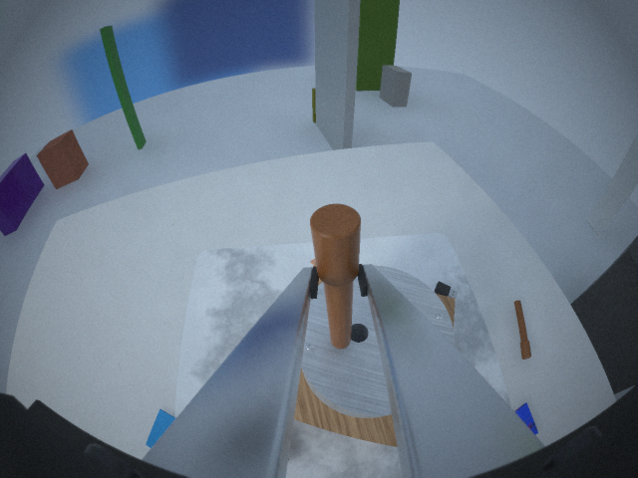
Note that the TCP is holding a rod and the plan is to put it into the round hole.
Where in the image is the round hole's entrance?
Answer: [358, 332]
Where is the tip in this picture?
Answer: [340, 339]
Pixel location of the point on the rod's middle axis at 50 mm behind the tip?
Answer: [338, 292]
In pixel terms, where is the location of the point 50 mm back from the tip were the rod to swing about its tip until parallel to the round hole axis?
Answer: [349, 297]
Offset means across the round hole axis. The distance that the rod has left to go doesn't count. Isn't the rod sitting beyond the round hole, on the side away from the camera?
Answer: No
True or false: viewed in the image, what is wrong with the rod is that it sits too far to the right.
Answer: False
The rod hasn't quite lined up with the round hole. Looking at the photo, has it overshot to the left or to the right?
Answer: It has overshot to the left.
